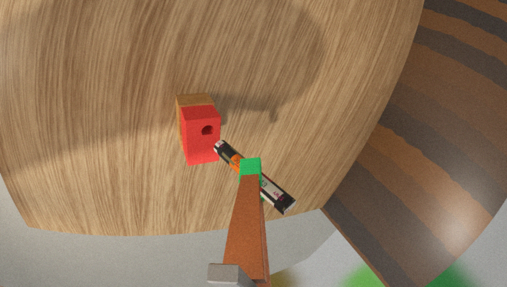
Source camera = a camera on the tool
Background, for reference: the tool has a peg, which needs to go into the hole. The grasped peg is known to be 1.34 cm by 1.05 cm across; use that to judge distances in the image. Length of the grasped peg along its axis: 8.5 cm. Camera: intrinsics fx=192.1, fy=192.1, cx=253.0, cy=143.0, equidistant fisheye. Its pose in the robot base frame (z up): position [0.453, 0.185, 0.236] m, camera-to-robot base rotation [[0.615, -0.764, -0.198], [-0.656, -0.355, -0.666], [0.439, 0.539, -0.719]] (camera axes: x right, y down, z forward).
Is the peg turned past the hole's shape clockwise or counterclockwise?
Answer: counterclockwise
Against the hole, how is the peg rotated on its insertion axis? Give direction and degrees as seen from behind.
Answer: Anticlockwise 17°
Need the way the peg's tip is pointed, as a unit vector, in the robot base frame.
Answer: [-0.15, 0.19, -0.97]
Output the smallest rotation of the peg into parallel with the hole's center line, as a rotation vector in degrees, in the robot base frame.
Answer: [-11, -9, 0]
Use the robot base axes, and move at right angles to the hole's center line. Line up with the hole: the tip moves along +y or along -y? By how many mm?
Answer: +y, 3 mm
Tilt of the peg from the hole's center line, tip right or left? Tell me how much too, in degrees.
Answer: Left, 13°
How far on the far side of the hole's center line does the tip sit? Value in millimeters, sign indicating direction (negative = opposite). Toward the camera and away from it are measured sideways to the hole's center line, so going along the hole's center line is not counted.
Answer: 1
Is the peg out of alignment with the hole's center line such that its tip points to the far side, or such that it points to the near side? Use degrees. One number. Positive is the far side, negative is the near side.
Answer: -5
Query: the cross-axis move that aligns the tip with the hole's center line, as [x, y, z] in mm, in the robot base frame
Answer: [-2.3, 3.0, 0.0]
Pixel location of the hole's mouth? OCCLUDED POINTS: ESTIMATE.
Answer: x=207, y=131
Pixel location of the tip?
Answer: x=220, y=146
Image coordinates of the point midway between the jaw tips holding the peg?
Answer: x=252, y=169
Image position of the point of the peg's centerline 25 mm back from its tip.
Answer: x=236, y=160
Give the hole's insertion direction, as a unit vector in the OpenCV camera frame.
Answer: [-0.44, -0.54, 0.72]
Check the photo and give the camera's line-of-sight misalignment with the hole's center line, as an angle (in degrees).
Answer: 33°
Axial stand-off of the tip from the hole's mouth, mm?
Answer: 29 mm
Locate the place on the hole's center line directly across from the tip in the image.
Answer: x=216, y=147
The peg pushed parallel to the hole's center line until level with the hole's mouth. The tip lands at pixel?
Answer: x=211, y=130
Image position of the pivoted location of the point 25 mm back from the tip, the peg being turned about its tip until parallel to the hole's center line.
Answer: x=229, y=163
